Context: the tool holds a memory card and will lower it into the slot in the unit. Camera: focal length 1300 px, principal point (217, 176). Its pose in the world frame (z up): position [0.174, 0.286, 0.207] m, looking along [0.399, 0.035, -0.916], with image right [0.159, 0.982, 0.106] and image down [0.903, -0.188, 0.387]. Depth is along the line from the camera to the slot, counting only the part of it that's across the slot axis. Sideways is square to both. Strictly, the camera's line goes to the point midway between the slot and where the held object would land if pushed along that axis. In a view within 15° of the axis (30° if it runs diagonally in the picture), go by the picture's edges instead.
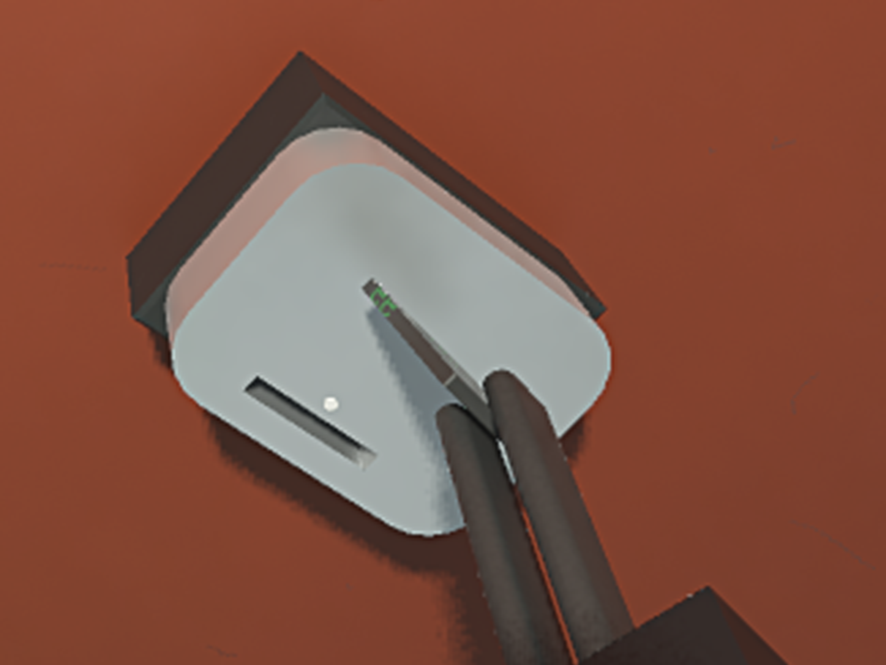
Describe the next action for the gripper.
Tilt the memory card's back end 7° to the left and 4° further from the camera, pivoting on its leading end. Roll it 9° anticlockwise, as seen from its back end. Shift the memory card 19.7 mm to the left and 14.3 mm further from the camera. Then slide it straight in.

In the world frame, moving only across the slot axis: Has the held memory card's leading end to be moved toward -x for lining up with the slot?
No

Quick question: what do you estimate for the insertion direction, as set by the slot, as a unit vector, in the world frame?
[0.00, 0.00, -1.00]

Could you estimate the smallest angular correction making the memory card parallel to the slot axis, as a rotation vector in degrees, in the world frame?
[6, 5, 0]
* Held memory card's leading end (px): (419, 335)
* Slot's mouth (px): (311, 423)
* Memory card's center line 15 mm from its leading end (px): (458, 380)
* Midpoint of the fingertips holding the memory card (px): (488, 409)
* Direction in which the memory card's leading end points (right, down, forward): [-0.20, -0.28, 0.94]
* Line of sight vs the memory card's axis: 31°
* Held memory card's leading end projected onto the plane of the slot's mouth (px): (403, 303)
